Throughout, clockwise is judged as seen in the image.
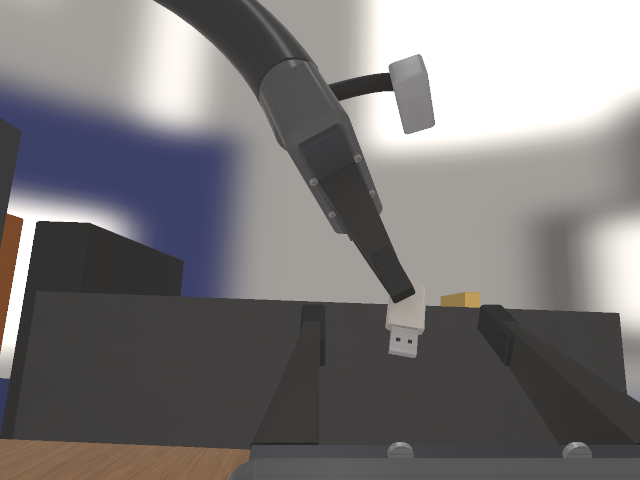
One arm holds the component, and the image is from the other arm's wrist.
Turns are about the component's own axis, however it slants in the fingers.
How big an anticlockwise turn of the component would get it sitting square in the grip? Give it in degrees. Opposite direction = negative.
17.2

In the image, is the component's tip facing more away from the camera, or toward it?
toward
